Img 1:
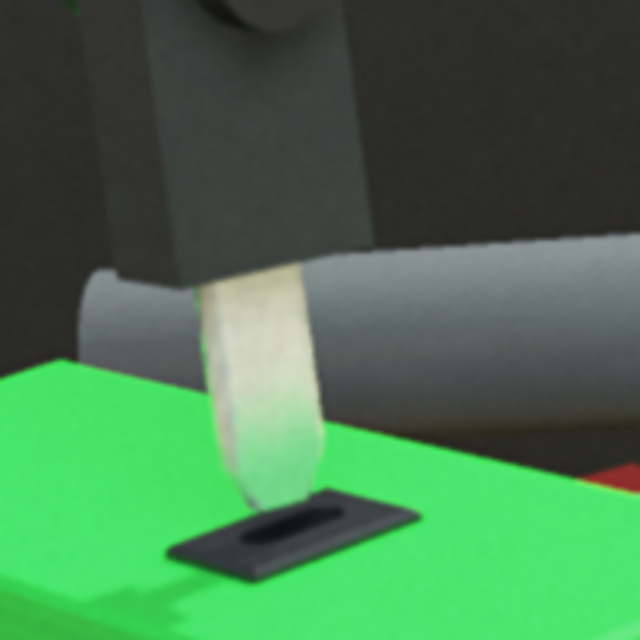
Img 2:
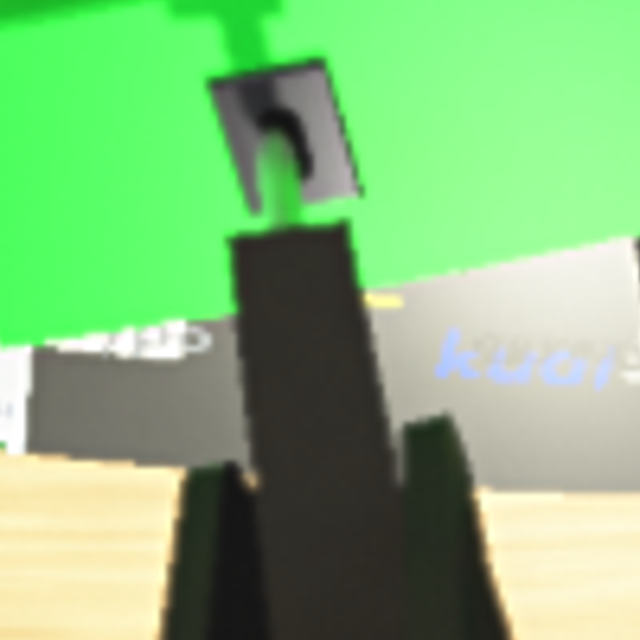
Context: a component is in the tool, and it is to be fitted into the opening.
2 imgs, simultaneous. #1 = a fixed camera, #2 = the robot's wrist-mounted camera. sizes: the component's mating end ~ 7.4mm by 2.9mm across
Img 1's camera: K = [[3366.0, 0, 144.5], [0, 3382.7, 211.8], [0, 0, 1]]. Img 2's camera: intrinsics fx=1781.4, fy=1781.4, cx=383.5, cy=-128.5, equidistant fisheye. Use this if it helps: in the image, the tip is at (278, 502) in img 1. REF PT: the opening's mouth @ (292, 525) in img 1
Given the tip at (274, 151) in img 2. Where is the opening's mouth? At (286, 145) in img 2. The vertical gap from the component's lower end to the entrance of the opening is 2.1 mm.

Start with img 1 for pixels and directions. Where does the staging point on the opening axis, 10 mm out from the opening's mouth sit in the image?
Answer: (273, 374)
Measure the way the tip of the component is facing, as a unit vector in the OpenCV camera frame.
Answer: [0.14, 0.98, 0.14]
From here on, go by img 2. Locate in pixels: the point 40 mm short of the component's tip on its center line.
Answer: (341, 587)
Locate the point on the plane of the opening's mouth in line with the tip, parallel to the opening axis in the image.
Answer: (273, 133)
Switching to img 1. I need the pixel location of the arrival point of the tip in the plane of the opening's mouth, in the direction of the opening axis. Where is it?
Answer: (282, 533)
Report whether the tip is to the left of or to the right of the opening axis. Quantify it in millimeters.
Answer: Left, 0.7 mm
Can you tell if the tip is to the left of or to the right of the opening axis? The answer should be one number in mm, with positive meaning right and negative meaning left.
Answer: -0.7
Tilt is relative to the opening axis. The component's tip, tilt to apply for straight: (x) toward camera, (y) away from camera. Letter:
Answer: y
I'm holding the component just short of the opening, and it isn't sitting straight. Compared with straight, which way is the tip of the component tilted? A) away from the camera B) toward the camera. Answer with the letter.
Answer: B
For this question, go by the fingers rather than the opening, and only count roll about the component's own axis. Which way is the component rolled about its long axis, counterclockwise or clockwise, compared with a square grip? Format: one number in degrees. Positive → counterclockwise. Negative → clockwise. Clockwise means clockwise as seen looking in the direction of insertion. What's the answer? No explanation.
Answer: -12
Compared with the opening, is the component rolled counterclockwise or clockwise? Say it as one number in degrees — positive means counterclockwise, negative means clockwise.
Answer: -8
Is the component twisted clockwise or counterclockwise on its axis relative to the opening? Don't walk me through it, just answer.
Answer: Clockwise
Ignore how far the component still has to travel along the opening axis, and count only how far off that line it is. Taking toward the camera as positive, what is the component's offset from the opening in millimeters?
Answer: 1.4 mm
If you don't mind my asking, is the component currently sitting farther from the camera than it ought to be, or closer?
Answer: closer
